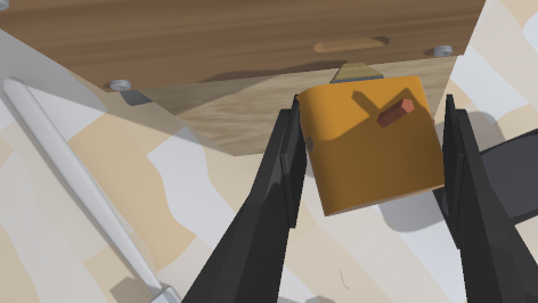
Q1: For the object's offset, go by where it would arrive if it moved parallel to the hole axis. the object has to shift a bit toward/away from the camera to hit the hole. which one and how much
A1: toward, 6 mm

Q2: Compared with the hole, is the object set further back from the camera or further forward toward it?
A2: Further back

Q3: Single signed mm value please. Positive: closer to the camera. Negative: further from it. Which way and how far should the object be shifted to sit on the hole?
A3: 6

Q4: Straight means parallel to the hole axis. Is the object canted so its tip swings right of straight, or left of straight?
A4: Left

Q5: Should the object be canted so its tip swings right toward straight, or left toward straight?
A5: Right

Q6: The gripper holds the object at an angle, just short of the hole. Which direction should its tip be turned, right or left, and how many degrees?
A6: Right, 9.6 degrees
